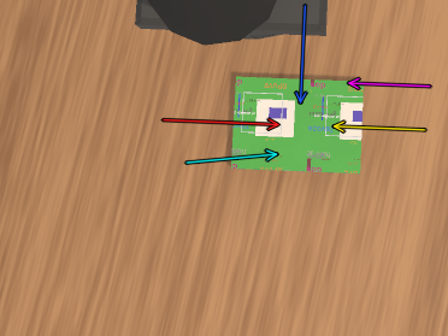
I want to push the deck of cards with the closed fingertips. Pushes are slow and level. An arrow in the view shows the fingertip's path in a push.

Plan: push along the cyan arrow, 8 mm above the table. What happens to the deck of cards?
It slides, and turns counterclockwise by about 15° (seen from above).
